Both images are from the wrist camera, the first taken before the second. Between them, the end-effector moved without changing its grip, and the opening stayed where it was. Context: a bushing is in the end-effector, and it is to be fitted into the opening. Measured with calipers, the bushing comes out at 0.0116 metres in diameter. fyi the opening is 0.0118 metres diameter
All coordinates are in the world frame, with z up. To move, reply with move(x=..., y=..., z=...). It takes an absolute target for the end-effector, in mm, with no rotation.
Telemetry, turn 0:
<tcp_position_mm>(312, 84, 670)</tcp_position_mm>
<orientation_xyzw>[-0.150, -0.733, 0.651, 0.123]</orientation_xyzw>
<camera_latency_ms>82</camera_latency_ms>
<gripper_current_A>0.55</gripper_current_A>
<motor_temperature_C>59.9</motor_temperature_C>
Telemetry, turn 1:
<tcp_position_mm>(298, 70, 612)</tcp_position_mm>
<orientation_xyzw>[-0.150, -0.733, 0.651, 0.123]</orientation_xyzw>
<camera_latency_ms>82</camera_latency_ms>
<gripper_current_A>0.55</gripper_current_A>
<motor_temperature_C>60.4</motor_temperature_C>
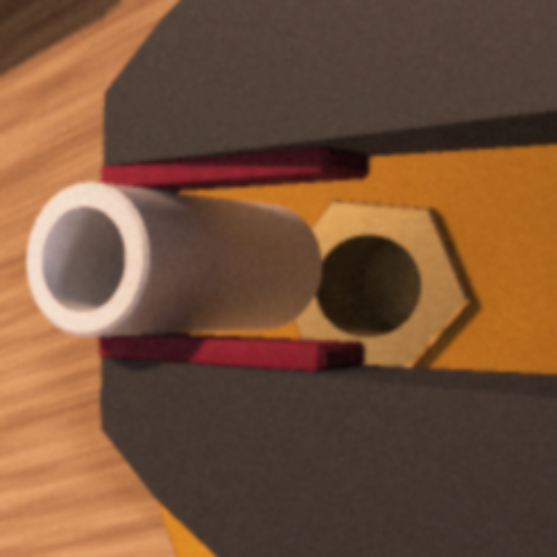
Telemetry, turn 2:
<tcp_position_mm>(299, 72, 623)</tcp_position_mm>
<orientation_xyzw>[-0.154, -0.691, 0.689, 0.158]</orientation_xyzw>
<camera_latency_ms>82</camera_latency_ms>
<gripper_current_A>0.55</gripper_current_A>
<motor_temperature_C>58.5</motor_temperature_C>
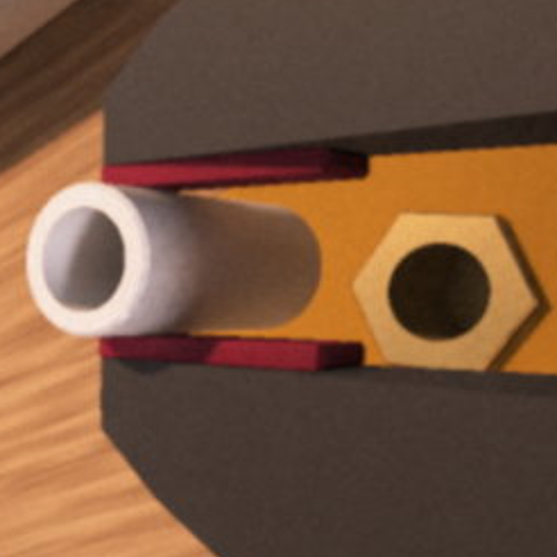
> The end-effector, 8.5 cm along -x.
move(x=214, y=72, z=623)
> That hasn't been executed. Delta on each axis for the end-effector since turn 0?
(-13, -12, -47)
